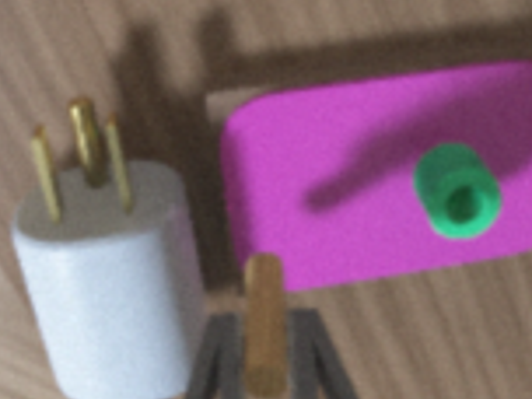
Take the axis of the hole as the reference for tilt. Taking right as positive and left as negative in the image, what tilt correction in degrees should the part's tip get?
-5°
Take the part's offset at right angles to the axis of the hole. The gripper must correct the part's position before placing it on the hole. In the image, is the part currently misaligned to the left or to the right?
To the left
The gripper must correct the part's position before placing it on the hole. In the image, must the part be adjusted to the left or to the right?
To the right
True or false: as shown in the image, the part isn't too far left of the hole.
False
